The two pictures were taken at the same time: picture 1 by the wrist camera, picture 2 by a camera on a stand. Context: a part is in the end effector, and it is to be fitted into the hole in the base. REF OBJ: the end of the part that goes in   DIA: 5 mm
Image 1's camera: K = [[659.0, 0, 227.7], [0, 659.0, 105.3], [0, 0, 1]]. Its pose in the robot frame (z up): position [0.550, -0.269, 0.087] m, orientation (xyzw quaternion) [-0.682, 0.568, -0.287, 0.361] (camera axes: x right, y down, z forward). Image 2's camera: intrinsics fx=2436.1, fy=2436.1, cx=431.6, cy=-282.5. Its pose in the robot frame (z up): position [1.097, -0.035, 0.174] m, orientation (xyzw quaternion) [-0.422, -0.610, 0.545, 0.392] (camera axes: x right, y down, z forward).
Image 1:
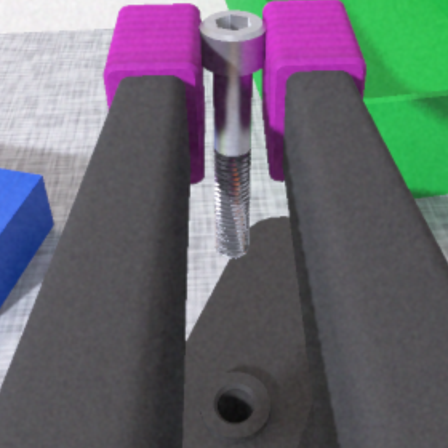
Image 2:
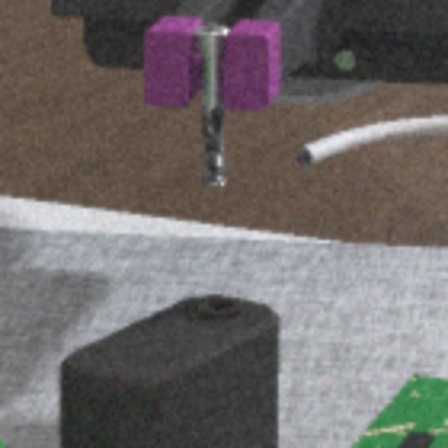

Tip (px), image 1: (232, 246)
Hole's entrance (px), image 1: (235, 403)
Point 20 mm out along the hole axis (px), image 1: (233, 326)
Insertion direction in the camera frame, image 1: [0.02, 0.82, 0.57]
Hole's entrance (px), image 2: (219, 304)
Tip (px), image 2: (214, 182)
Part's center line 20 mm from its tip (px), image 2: (212, 95)
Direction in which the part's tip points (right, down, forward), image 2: [0.01, 0.99, 0.15]
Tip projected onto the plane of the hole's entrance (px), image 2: (213, 313)
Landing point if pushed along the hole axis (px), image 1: (234, 369)
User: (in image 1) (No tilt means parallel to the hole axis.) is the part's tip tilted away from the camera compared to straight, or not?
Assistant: no
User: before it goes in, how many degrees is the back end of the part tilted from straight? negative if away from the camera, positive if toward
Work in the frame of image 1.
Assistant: -2.9°
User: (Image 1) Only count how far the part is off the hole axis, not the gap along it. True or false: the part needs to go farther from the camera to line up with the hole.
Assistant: False
